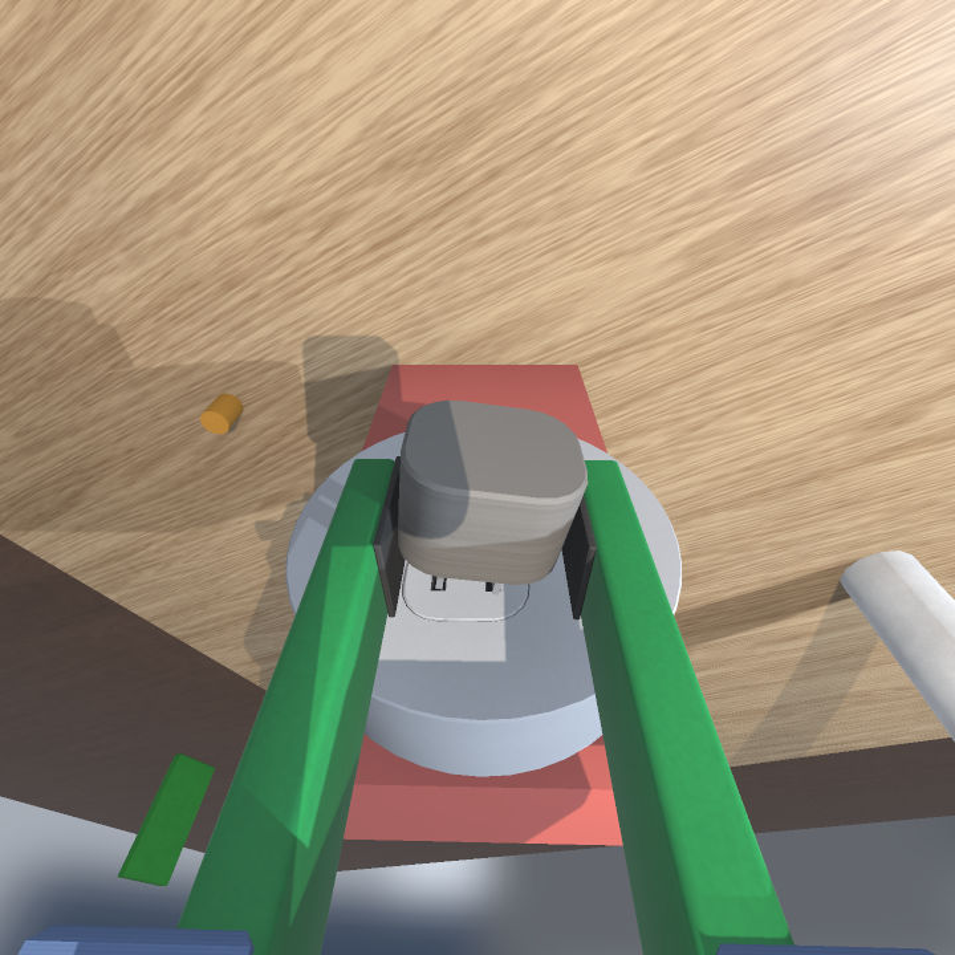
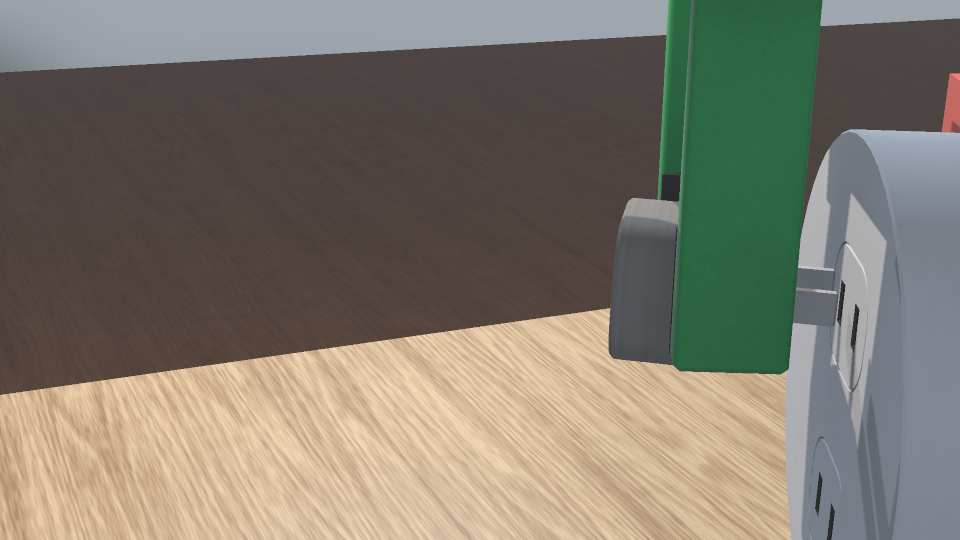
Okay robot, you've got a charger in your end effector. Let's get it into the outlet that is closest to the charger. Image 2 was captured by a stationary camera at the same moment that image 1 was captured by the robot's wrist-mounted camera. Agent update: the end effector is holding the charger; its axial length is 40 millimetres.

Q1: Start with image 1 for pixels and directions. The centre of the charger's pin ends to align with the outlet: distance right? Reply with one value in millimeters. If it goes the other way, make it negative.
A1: 0

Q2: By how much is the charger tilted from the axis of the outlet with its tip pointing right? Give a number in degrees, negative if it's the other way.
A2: -8

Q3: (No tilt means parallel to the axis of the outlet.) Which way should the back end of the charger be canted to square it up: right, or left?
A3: It should be canted left.

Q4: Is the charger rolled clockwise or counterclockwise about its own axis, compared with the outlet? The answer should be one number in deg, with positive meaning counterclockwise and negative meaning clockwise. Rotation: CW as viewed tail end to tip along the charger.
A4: 0

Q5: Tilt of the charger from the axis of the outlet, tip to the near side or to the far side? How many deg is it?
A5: 1° to the far side

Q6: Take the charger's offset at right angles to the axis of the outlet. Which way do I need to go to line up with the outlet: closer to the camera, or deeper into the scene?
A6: Deeper into the scene.

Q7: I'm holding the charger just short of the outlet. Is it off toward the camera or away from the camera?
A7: It's off toward the camera.
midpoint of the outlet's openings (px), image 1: (466,576)
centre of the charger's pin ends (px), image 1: (467,581)
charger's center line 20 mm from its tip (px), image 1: (479,521)
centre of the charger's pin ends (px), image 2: (835,297)
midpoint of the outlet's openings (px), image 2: (847,315)
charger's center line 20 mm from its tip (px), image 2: (725,286)
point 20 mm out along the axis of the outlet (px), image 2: (738,311)
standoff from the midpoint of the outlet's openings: 3 mm
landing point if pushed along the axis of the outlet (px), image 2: (849,297)
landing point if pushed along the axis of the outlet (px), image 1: (467,587)
